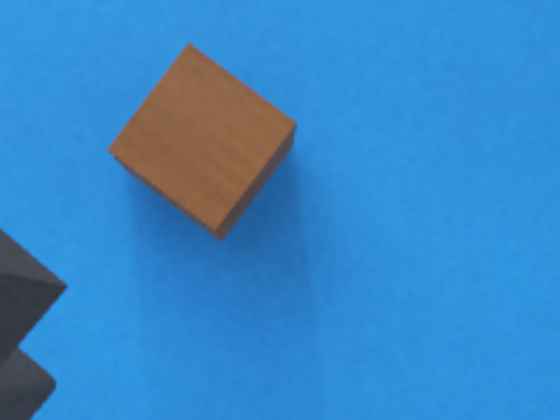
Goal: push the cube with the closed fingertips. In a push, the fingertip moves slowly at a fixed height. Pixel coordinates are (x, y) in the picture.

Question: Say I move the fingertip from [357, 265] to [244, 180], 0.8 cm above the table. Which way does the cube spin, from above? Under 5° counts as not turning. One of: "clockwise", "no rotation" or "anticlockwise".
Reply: no rotation
